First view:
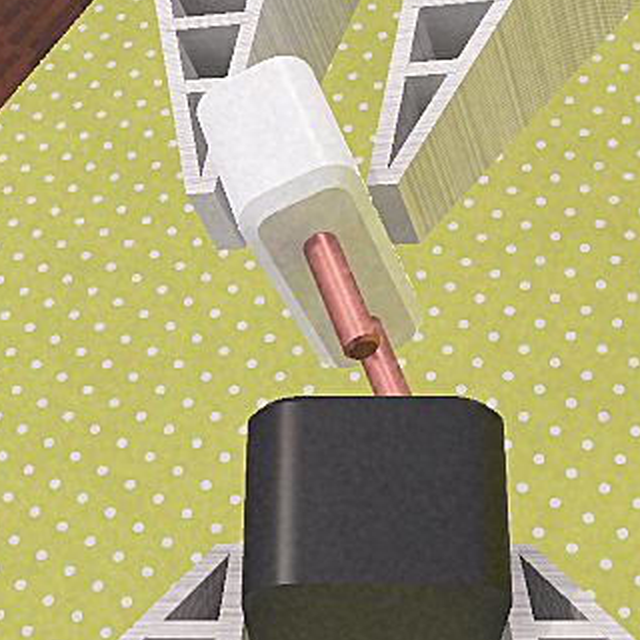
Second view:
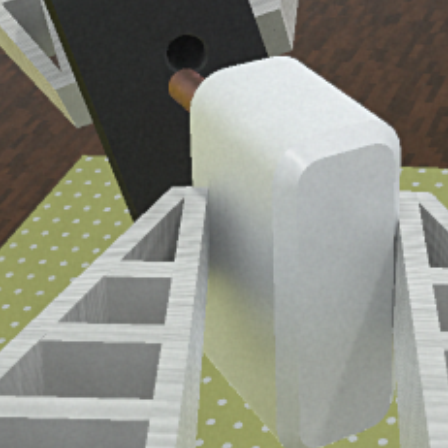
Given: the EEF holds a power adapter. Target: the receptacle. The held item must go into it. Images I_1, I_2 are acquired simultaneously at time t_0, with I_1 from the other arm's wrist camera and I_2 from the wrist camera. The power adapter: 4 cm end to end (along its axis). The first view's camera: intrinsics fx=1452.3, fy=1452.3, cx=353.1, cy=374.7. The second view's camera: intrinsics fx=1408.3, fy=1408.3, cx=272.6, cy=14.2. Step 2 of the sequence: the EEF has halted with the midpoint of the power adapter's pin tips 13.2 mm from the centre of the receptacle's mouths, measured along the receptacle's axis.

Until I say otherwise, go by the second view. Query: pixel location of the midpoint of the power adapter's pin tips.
[185, 150]

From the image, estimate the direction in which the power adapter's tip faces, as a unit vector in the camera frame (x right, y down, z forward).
[-0.48, -0.32, 0.82]

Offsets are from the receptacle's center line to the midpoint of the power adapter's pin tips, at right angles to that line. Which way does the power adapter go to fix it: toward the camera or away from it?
Away from the camera, 1.5 mm.

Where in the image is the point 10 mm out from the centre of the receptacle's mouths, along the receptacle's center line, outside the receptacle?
[217, 143]

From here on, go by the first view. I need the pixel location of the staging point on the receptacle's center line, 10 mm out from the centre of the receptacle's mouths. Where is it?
[351, 421]

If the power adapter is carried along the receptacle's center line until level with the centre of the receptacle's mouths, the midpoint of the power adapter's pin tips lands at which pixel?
[387, 494]

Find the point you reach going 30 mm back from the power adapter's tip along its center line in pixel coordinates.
[311, 210]

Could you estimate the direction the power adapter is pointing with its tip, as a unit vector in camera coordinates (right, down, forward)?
[0.31, 0.77, -0.56]

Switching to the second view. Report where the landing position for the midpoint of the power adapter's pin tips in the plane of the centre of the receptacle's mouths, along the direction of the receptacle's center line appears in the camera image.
[176, 112]

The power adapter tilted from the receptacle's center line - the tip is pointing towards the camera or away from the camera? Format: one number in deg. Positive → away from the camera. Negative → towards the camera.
-8

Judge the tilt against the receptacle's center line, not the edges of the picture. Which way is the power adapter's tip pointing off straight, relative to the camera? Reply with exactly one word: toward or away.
toward

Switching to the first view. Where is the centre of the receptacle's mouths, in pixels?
[351, 500]

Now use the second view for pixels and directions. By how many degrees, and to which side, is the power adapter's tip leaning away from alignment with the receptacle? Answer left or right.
19 degrees, left

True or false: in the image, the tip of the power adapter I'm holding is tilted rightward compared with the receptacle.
False

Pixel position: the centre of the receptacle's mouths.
[209, 114]

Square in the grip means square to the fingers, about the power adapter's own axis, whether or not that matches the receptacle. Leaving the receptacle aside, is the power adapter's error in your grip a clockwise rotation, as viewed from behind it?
No

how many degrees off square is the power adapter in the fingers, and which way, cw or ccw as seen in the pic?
2° ccw

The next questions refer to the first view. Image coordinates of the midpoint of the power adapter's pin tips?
[386, 390]

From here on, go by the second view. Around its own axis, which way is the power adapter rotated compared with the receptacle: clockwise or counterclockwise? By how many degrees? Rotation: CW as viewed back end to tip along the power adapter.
Clockwise, 16 degrees

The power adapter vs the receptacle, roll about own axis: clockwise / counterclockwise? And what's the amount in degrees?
Clockwise, 16 degrees

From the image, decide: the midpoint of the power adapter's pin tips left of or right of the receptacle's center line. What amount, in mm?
Left, 4.2 mm

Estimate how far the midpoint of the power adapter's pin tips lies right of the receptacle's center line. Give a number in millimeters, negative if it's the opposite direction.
-4.2

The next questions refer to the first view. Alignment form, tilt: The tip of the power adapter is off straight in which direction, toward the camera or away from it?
The tip is off straight by 9° toward the camera.
